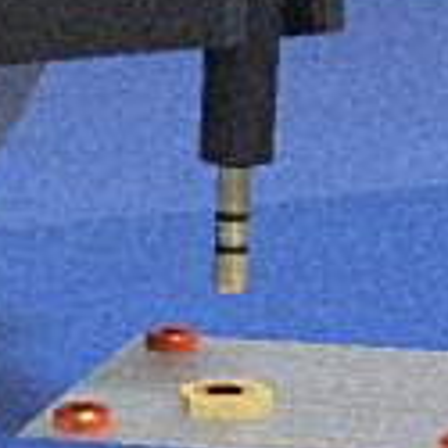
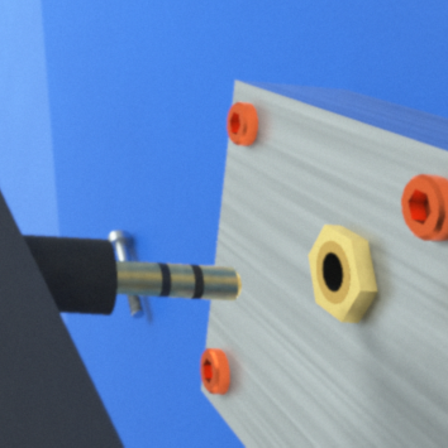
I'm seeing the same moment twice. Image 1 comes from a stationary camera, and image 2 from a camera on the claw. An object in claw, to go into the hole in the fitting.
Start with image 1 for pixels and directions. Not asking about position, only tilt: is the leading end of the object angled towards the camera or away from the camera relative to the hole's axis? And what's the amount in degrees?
towards, 1 degree
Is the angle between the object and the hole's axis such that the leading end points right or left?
left
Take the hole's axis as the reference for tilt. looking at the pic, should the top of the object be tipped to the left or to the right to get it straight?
left
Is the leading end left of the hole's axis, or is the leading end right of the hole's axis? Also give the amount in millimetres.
right, 0.4 mm
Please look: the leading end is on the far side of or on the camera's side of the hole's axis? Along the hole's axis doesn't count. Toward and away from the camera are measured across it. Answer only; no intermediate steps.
far side
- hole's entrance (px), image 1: (224, 390)
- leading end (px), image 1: (228, 290)
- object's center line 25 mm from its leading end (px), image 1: (240, 56)
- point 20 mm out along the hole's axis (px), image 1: (225, 206)
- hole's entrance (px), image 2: (332, 272)
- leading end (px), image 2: (236, 284)
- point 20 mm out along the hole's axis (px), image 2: (152, 258)
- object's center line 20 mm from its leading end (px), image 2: (52, 273)
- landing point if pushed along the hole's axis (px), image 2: (331, 291)
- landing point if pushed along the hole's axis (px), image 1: (228, 385)
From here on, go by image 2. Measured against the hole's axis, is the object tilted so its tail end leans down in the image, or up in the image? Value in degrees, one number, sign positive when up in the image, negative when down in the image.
-1
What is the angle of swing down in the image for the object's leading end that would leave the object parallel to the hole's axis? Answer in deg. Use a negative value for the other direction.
+1
